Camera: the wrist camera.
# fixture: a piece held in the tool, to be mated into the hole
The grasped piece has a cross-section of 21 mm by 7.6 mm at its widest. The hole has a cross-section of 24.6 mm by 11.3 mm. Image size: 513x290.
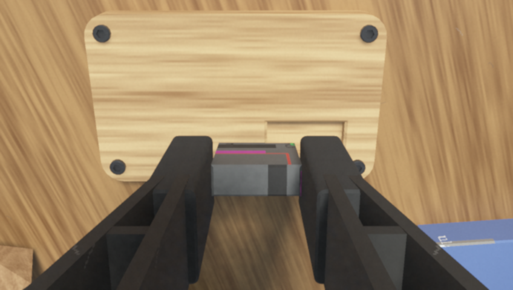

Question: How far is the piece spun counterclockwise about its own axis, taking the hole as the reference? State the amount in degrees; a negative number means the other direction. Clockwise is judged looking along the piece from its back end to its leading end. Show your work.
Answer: Across its leading end, its midline runs from [221, 155] to [292, 155]
Matched to the hole, that would run from [221, 155] to [292, 155]
So it's rolled about 0°
=> 0
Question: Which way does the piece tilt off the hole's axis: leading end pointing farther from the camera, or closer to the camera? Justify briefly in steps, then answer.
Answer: Leading end at [256, 155]
20 mm back along its center line: [256, 175]
If it were straight, that would be at [256, 189]
The difference has a component of 12.9 px closer to the camera
At about 3.69 px/mm, that's 12.9 / 3.69 = 3.5 mm
Its back end leans asin(3.5 / 20) = 10° that way, so its leading end points farther from the camera
=> farther
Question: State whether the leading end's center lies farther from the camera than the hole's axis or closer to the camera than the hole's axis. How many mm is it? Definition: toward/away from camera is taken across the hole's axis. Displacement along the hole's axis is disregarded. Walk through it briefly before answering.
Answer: Leading end at [256, 155], hole at [305, 139]
Gap along the axis ≈ 20.2 mm
Pushed straight in, it lands at [256, 129]
Its miss has a component of 15.4 px closer to the camera
Scale that way ≈ 2.91 px/mm
Offset = 15.4 / 2.91 = 5.3 mm
=> closer, 5.3 mm
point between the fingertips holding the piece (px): [256, 171]
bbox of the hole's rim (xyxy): [266, 122, 345, 155]
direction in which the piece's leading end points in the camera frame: [0.00, -0.22, 0.98]
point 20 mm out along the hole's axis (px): [311, 166]
